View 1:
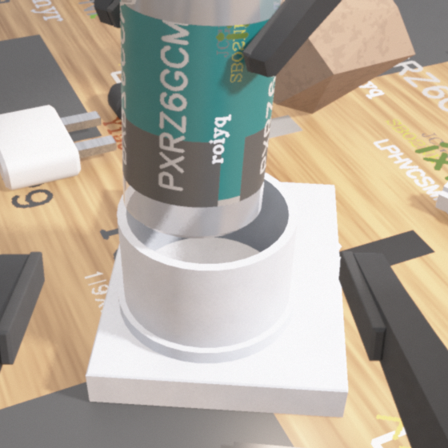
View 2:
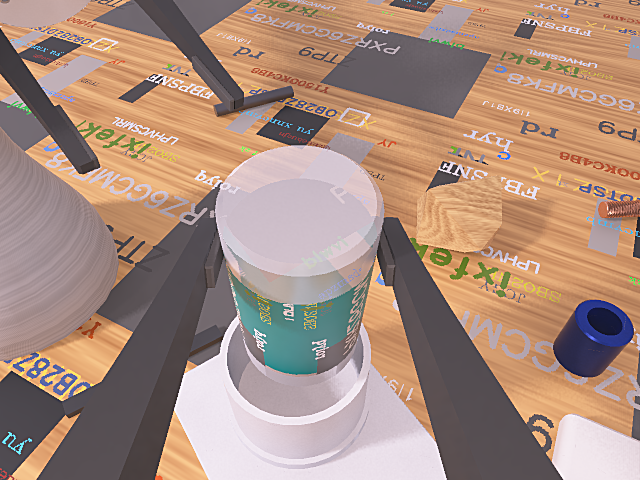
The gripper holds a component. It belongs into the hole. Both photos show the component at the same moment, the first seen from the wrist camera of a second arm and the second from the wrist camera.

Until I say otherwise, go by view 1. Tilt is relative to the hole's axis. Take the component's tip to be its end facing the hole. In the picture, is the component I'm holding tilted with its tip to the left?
Yes
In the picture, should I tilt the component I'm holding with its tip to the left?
No
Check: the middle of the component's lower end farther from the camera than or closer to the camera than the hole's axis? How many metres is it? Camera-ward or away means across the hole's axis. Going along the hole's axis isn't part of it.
closer, 0.0024 m
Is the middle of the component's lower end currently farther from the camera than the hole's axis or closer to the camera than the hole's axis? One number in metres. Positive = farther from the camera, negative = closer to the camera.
-0.0024
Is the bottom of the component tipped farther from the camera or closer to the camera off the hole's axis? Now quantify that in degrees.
closer, 7°
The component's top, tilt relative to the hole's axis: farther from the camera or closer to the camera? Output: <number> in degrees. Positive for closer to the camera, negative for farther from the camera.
-7
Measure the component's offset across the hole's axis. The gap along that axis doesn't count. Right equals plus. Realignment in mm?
4.6 mm
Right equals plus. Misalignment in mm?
-4.6 mm
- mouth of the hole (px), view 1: (207, 210)
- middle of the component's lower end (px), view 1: (192, 204)
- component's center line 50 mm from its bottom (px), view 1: (200, 36)
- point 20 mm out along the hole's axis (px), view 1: (208, 154)
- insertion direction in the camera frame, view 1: [-0.03, 0.73, 0.69]
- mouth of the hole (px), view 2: (295, 350)
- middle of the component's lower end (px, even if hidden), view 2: (301, 332)
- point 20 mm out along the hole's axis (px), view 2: (292, 319)
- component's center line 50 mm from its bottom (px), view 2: (300, 255)
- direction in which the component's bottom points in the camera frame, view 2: [-0.04, 0.58, 0.81]
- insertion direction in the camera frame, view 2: [0.00, 0.67, 0.74]
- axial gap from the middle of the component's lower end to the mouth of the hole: 0.0040 m
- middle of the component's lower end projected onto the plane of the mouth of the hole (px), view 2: (301, 338)
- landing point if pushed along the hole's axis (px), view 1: (192, 215)
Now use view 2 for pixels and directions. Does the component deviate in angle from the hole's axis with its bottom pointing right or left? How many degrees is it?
left, 1°
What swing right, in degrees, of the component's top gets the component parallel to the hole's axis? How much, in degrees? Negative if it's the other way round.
-1
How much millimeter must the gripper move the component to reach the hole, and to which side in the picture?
2.5 mm to the left
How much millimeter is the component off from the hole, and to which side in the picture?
2.5 mm to the right
